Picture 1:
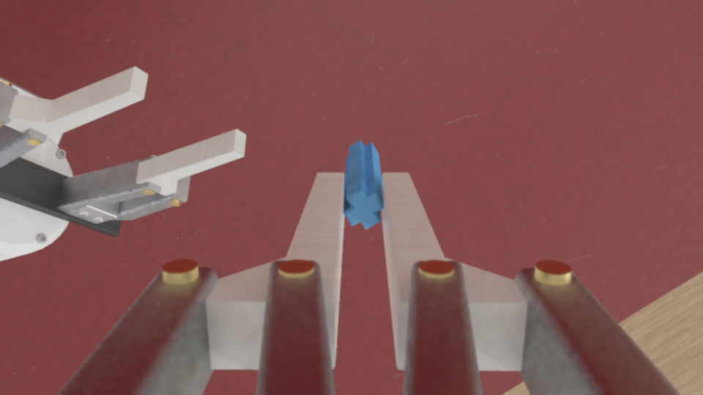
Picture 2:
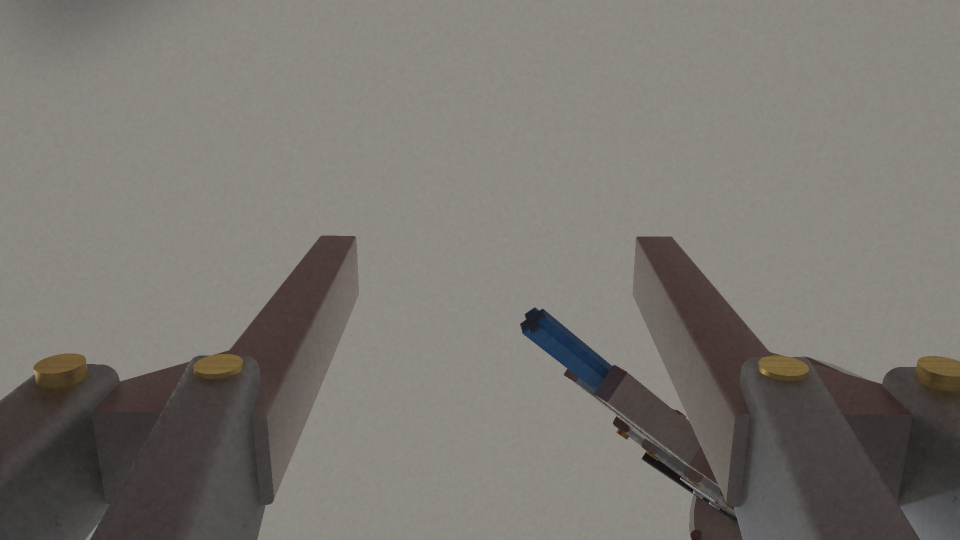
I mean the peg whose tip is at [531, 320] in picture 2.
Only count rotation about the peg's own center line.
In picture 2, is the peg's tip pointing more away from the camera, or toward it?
Toward
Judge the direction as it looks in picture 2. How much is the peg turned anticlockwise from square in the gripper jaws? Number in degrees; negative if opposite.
-31
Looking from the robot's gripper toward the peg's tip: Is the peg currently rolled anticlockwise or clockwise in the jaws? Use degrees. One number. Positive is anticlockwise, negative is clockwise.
+31
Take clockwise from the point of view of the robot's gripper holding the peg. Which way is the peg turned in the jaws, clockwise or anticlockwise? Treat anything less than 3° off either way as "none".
Anticlockwise
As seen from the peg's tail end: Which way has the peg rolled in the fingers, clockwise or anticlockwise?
Anticlockwise
